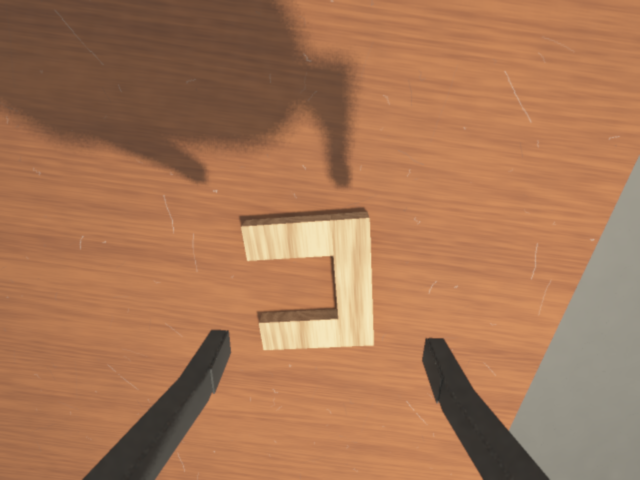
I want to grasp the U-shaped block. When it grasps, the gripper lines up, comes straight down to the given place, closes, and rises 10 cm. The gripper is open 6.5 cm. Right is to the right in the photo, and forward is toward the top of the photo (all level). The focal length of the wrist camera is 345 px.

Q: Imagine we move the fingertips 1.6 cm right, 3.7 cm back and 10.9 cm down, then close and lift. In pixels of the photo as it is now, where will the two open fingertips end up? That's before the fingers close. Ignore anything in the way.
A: (304, 280) and (401, 284)

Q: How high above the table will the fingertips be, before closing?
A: 0.5 cm

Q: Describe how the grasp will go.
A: It's held firmly, and lifts cleanly.

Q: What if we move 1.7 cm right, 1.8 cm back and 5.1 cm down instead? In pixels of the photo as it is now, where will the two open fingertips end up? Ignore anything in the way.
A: (297, 305) and (430, 310)

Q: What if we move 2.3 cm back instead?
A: (236, 392) and (416, 400)

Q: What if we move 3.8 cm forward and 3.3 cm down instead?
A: (244, 205) and (414, 210)

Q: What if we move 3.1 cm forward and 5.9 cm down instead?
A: (259, 204) and (400, 208)

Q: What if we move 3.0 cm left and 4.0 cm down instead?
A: (189, 282) and (334, 287)

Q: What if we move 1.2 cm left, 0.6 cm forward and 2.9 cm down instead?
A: (220, 282) and (379, 287)

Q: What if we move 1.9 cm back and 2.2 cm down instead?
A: (249, 344) and (405, 350)

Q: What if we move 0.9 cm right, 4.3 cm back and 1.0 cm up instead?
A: (259, 457) and (442, 466)
